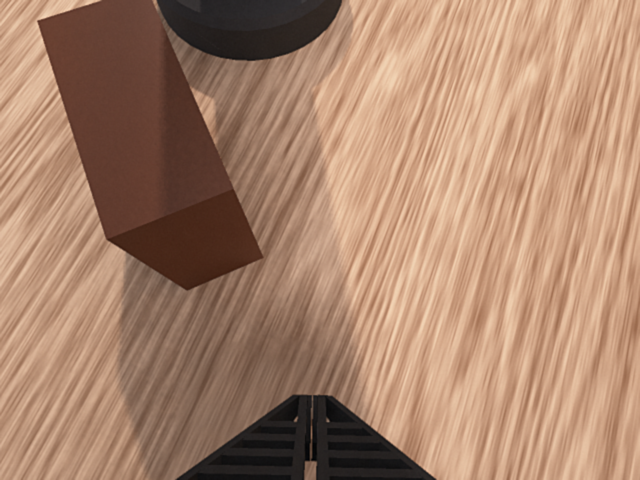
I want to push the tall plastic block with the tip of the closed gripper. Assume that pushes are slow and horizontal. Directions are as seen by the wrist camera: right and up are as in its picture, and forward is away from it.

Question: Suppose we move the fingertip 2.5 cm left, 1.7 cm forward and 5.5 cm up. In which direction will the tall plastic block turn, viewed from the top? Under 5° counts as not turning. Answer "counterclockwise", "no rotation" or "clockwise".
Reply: counterclockwise

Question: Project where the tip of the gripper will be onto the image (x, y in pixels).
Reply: (229, 195)

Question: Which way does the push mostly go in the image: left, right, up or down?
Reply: up

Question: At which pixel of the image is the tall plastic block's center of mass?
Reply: (169, 159)

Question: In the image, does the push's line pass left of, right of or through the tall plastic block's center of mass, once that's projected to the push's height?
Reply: Right of it
